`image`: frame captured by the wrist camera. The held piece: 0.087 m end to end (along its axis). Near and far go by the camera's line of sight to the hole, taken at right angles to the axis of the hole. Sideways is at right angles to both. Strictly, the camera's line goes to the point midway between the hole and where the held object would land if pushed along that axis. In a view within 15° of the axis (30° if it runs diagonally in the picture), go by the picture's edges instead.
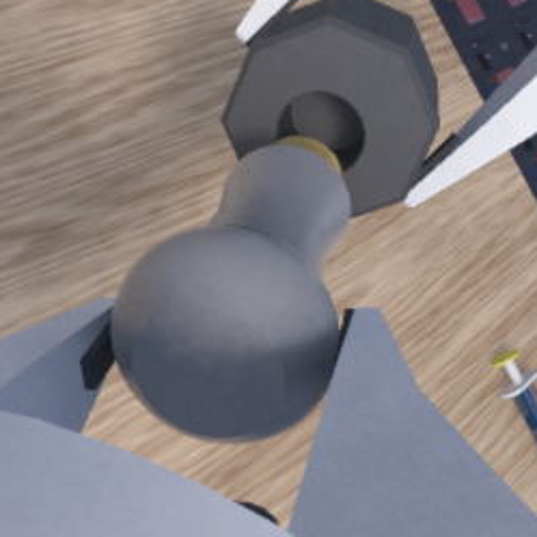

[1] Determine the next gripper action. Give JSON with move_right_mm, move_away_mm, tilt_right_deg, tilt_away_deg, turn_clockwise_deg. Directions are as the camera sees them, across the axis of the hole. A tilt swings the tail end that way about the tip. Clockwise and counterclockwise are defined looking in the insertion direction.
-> {"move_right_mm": 0.5, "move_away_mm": -10.5, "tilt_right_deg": 1, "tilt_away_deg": 1, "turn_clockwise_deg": 0}
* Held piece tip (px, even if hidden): (300, 176)
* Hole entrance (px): (320, 135)
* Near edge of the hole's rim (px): (337, 96)
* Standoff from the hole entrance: 0.6 mm
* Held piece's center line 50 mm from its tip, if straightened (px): (258, 270)
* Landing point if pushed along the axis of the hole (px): (300, 175)
